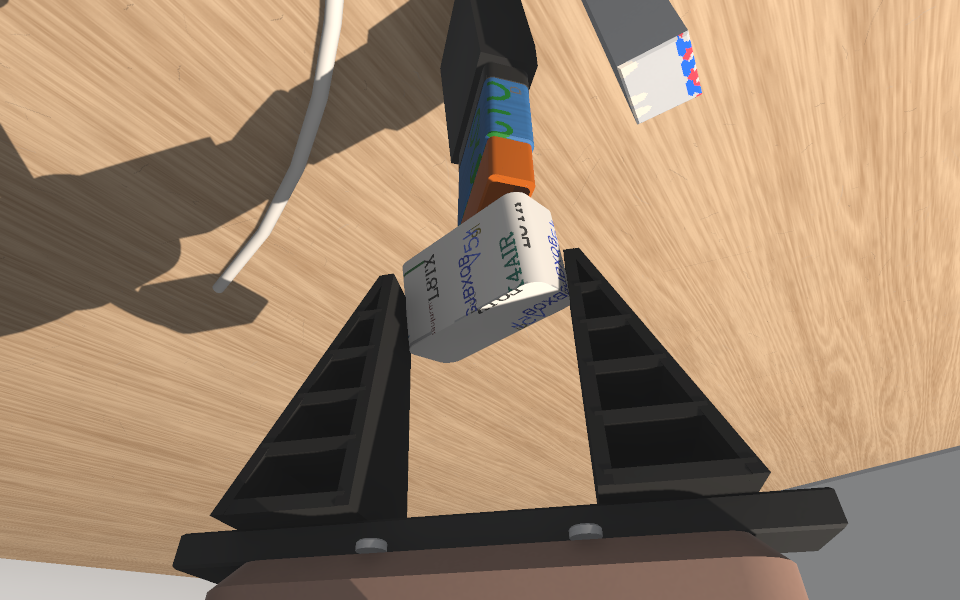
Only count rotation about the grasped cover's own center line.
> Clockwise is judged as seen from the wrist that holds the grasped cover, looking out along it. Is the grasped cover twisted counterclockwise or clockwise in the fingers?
counterclockwise
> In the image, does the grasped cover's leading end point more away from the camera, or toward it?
away
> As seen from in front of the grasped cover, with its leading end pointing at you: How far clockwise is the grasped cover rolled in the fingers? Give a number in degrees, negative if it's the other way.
30.9
